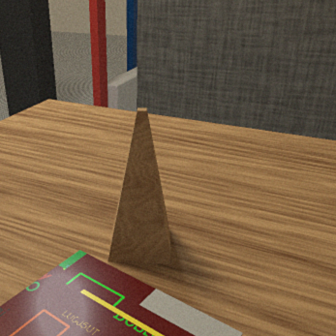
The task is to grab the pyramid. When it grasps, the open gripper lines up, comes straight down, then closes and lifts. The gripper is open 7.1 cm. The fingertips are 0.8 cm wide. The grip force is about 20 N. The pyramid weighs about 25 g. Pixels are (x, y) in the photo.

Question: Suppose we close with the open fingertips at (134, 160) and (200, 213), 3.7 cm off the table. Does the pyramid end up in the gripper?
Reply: No
